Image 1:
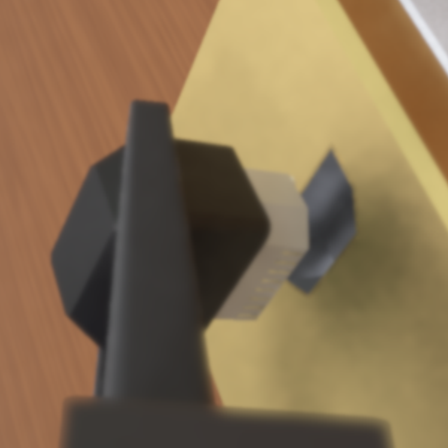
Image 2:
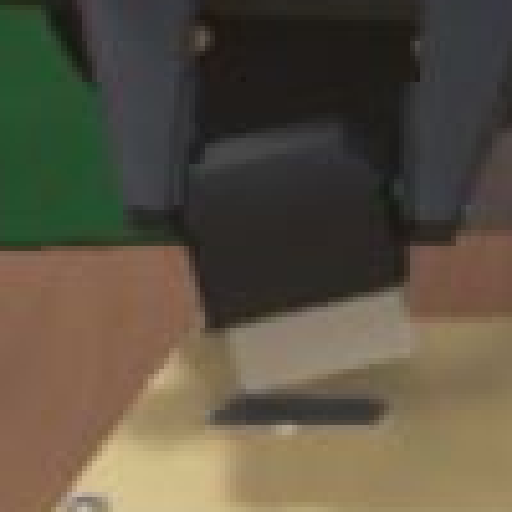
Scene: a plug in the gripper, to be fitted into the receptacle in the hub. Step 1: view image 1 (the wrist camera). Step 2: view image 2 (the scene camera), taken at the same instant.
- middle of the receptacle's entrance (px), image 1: [314, 231]
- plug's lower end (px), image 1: [267, 256]
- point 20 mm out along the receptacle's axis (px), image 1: [187, 245]
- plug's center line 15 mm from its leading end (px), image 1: [176, 249]
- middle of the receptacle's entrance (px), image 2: [299, 410]
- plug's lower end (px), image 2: [329, 359]
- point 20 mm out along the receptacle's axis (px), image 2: [289, 254]
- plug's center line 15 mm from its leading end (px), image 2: [299, 248]
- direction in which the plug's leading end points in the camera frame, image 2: [0.25, 0.96, 0.11]
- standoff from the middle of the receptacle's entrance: 6.2 mm
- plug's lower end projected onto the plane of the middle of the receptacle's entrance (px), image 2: [332, 408]
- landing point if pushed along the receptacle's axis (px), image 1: [305, 251]
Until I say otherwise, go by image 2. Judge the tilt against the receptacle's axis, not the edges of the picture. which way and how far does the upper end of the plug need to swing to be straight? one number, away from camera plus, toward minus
+3.3°
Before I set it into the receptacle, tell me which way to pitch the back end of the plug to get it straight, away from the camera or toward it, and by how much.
Away from the camera by 3.3°
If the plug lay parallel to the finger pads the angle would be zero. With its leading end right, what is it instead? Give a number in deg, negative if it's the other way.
16.1
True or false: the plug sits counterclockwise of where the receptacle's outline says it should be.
True.
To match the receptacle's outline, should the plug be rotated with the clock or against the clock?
with
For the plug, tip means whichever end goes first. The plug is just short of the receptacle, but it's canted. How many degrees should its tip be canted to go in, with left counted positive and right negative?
+10.6°
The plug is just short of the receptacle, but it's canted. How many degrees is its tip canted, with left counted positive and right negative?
-10.6°
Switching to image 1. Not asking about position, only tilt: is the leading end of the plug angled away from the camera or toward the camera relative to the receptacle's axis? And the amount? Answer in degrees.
5.6° away
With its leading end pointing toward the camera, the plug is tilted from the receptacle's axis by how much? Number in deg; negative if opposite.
-5.6
